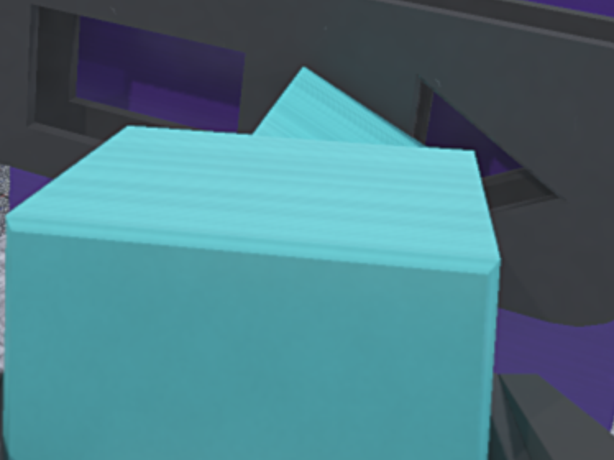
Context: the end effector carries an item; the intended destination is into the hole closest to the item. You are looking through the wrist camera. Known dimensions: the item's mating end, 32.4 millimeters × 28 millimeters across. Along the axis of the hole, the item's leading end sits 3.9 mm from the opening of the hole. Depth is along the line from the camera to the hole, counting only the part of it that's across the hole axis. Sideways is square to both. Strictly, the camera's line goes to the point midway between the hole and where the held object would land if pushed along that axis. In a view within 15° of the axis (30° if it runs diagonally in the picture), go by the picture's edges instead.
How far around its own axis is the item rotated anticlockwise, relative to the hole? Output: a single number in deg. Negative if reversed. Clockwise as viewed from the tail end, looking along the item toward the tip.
6.6

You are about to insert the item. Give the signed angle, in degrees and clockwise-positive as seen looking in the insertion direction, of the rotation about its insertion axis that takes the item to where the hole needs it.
+6.6°

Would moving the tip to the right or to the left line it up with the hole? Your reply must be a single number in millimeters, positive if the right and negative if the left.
24.6

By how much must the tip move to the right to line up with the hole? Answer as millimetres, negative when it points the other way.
24.6

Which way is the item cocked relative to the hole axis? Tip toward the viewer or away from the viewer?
away

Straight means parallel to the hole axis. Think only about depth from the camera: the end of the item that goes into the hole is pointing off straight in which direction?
Away from the camera

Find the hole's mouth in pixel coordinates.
(456, 174)

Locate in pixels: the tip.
(342, 142)

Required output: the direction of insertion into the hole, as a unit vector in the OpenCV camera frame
[0.35, -0.24, 0.91]

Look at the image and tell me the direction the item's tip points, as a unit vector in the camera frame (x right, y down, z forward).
[0.15, -0.10, 0.98]

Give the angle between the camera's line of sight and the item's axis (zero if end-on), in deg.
13.8

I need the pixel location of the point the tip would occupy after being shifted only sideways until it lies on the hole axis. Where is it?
(453, 181)

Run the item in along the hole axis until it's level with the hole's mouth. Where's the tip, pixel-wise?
(347, 135)

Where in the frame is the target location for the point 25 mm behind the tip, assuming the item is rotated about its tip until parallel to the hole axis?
(307, 187)
